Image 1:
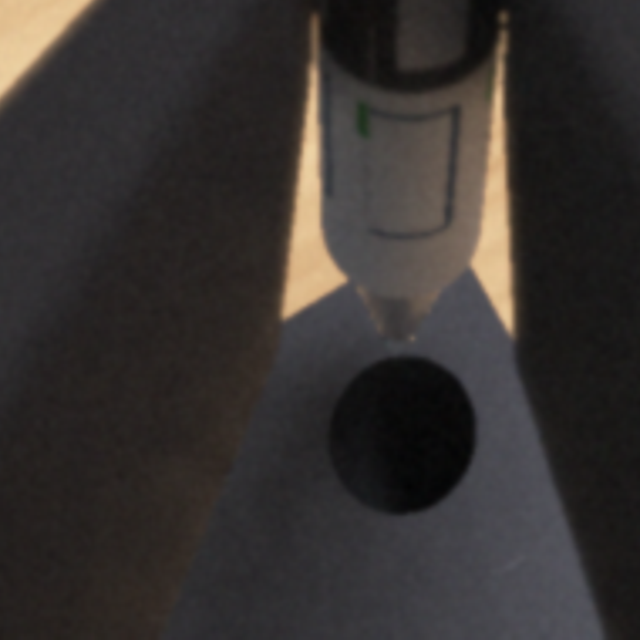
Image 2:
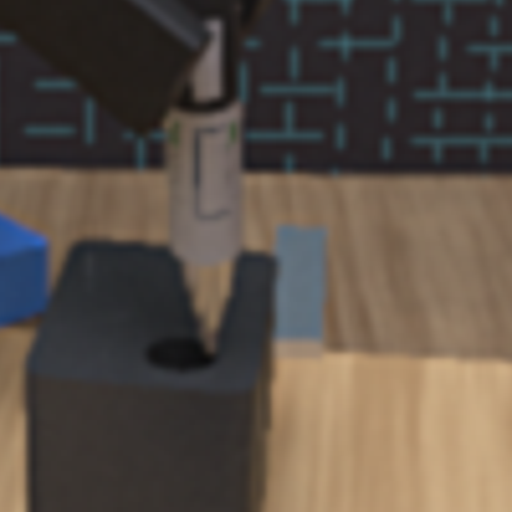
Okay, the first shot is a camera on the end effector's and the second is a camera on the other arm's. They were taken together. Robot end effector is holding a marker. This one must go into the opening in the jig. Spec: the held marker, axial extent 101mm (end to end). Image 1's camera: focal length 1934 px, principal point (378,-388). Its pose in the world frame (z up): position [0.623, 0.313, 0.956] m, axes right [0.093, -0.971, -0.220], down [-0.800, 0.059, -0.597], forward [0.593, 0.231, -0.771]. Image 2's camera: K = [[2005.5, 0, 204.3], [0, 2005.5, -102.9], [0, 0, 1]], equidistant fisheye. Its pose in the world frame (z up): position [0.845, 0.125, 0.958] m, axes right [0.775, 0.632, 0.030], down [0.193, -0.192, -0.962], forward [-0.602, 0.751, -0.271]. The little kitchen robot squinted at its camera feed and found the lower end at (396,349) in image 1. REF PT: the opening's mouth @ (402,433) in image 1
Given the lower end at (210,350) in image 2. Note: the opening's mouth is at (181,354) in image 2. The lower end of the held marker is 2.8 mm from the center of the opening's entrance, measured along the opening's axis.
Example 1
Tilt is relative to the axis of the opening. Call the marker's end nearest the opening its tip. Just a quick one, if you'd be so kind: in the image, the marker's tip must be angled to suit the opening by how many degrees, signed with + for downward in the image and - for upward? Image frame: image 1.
-5°
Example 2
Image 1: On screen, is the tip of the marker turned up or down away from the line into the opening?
down
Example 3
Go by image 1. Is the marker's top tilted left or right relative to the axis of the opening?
Right
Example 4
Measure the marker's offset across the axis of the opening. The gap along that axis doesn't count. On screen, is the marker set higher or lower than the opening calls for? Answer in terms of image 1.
higher
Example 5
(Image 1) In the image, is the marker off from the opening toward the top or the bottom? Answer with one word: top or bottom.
top
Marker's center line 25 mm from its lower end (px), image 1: (401,206)
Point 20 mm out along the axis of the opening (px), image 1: (343,357)
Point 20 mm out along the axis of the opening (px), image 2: (184,245)
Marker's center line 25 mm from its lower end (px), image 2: (206,231)
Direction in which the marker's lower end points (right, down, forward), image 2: [0.02, 0.87, 0.49]
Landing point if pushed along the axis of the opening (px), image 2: (209,365)
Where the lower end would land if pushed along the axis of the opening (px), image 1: (403,359)
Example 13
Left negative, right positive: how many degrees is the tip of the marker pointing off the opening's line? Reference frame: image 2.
3°
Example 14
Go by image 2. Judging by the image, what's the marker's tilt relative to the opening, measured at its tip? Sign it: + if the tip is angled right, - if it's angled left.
3°
